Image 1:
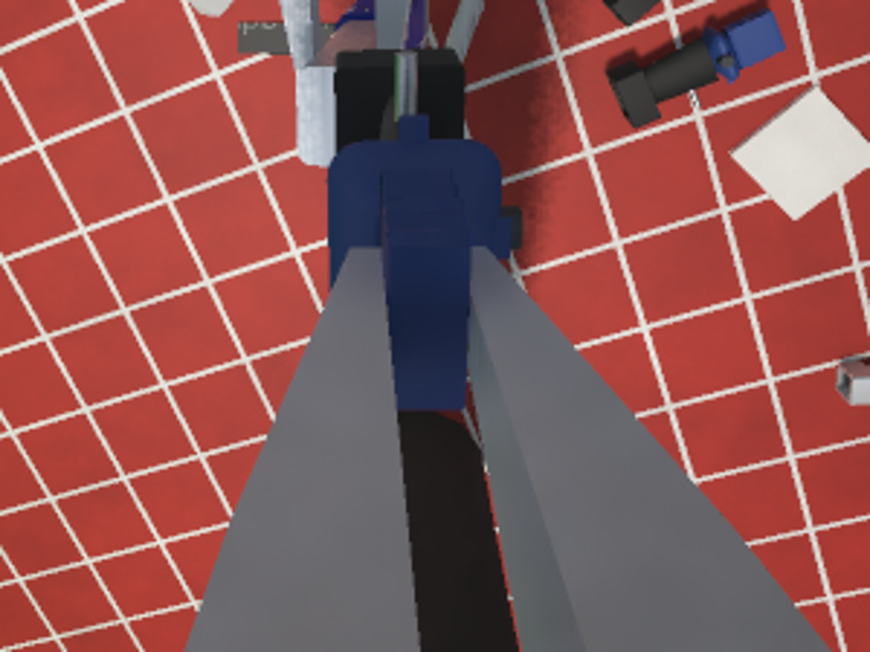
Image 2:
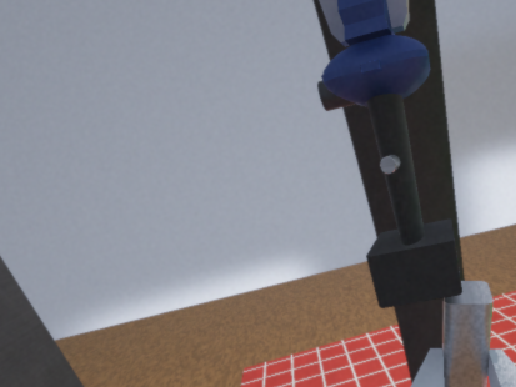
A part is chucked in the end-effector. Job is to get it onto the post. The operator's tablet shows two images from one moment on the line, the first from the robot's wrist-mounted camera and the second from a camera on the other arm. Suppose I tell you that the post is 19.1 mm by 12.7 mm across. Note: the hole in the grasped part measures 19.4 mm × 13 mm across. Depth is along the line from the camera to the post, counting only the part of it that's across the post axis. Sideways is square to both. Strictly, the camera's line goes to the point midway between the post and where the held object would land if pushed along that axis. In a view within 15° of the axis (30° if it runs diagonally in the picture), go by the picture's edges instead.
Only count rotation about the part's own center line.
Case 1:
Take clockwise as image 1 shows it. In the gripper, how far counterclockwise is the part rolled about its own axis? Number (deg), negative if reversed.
0.0
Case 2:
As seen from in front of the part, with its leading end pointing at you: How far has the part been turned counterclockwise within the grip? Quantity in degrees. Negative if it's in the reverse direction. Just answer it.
0.0
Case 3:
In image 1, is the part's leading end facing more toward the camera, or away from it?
away
